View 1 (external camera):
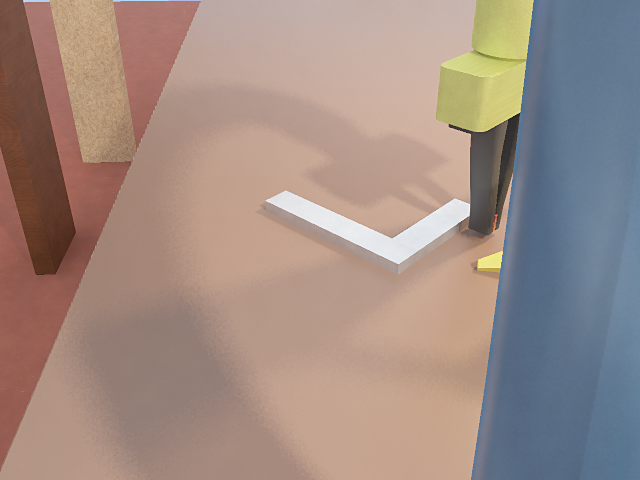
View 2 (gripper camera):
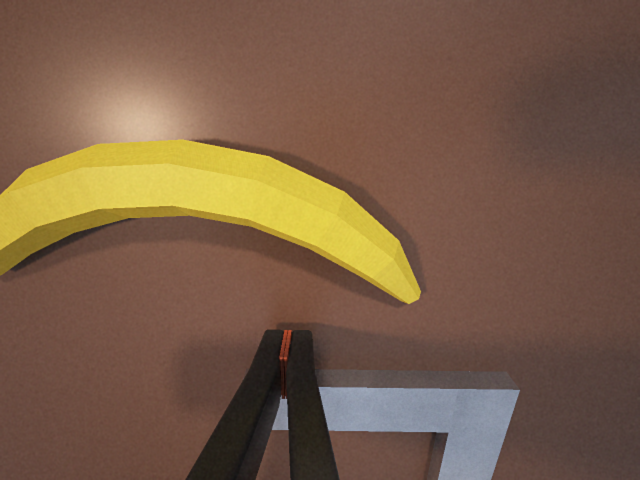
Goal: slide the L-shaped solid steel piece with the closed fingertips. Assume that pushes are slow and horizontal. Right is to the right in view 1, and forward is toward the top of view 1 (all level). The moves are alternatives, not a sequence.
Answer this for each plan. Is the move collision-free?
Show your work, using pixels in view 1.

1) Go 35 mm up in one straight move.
Path of the gripper's tip: (483, 227) to (488, 194)
Height above the table: 7 mm to 42 mm
Nothing is in the way.
Answer: Yes.

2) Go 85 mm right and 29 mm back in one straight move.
Path of the gripper's tip: (483, 227) to (583, 244)
Height above the table: 7 mm to 7 mm
After 57 mm, a finger hits the banana at (552, 241).
Answer: No.

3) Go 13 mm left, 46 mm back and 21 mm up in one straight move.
Path of the gripper's tip: (483, 227) to (483, 234)
Height above the table: 7 mm to 28 mm
Nothing is in the way.
Answer: Yes.

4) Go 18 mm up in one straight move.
Path of the gripper's tip: (483, 227) to (486, 210)
Height above the table: 7 mm to 25 mm
Nothing is in the way.
Answer: Yes.
